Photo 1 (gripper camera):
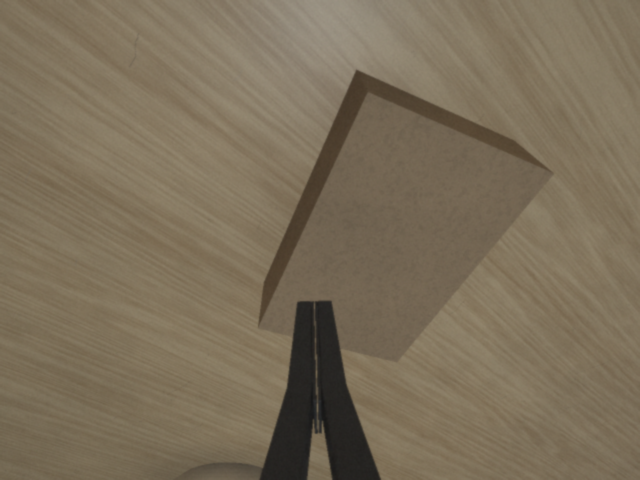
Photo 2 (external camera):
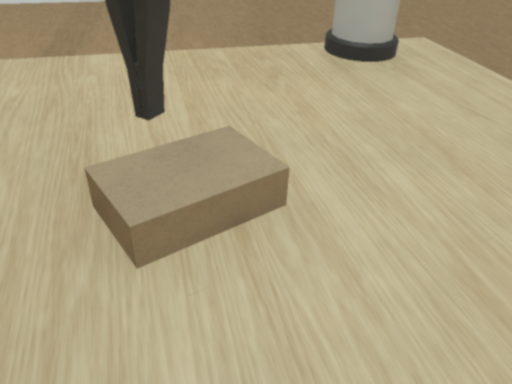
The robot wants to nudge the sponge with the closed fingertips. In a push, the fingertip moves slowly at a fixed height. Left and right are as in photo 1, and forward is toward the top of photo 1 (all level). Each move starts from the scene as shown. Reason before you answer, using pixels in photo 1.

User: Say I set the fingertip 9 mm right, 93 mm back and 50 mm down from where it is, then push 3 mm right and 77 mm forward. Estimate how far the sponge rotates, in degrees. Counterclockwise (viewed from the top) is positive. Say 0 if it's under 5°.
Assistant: Center of mass: (379, 238)
Path: (329, 365) to (339, 257)
Looking along the push, its line passes 14 mm left of the center of mass.
Pushing on the left turns it clockwise.
Answer: -7

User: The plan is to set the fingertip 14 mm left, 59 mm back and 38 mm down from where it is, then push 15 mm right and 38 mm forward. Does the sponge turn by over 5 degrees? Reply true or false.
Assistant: Center of mass: (379, 238)
Path: (284, 344) to (314, 286)
Looking along the push, its line passes 17 mm left of the center of mass.
Pushing on the left turns it clockwise.
Answer: true

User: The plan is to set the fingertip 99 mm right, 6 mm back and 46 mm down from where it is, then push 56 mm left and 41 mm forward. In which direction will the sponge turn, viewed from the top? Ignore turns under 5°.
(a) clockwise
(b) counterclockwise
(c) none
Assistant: Center of mass: (379, 238)
Path: (546, 240) to (430, 148)
Looking along the push, its line passes 38 mm right of the center of mass.
Pushing on the right turns it counterclockwise.
Answer: b

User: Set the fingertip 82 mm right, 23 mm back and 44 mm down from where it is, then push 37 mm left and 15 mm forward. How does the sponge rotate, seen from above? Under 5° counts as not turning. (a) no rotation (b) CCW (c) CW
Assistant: Center of mass: (379, 238)
Path: (498, 275) to (420, 249)
The line of the push goes through the center of mass.
That leaves almost no lever to turn it.
Answer: a

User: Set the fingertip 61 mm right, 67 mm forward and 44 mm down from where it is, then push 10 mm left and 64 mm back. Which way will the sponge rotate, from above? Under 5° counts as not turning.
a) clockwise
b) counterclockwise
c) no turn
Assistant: Center of mass: (379, 238)
Path: (510, 50) to (438, 226)
Looking along the push, its line passes 23 mm left of the center of mass.
Pushing on the left turns it clockwise.
Answer: a

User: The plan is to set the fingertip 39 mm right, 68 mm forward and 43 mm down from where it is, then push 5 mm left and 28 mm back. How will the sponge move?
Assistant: Center of mass: (379, 238)
Path: (440, 48) to (410, 138)
The line of the push goes through the center of mass.
That leaves almost no lever to turn it.
Answer: It slides along with almost no turn.
